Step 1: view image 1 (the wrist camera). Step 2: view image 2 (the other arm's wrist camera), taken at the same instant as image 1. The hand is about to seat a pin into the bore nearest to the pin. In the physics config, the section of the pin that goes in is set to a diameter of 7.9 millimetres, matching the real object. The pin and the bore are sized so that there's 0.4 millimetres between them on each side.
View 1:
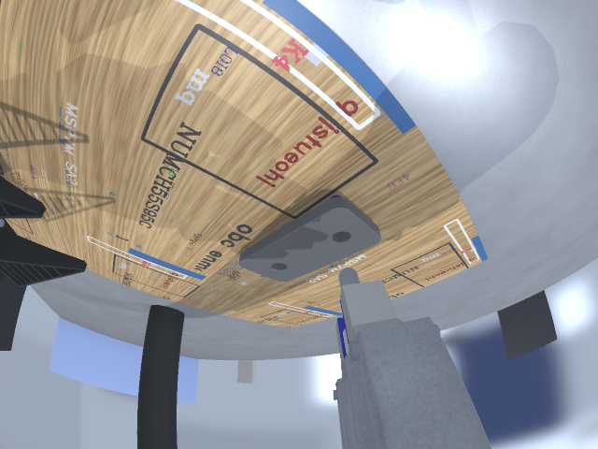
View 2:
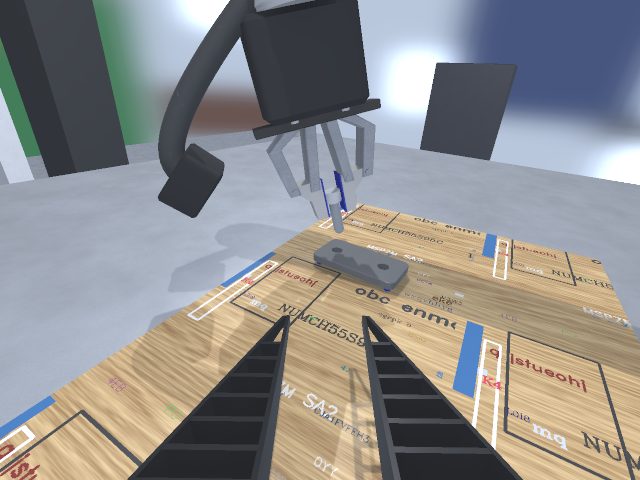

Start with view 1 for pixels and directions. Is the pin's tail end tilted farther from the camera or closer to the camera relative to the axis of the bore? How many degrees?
closer, 14°
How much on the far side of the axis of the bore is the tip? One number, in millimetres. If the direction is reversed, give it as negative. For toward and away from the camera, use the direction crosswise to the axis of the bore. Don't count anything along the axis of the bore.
1.3
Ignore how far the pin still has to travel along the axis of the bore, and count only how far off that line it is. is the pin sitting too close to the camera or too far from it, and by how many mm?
too far from the camera, 1.3 mm
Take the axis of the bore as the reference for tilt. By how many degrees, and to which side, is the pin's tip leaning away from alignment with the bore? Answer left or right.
6 degrees, left
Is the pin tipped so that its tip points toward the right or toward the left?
Its tip points toward the left.
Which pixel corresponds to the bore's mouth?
(341, 237)
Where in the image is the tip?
(346, 269)
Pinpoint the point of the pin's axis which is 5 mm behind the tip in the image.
(348, 279)
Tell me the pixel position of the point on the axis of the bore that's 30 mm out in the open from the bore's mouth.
(349, 303)
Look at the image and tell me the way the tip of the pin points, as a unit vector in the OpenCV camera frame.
[-0.06, -0.64, 0.76]
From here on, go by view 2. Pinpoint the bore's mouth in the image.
(337, 249)
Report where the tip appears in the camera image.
(339, 232)
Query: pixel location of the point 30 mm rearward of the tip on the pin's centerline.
(332, 197)
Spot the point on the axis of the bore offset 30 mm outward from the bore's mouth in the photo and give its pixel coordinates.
(340, 215)
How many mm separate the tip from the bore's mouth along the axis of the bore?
15.2 mm
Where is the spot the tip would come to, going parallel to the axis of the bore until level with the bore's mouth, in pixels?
(338, 249)
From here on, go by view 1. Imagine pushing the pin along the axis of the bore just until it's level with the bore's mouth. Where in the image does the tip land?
(342, 238)
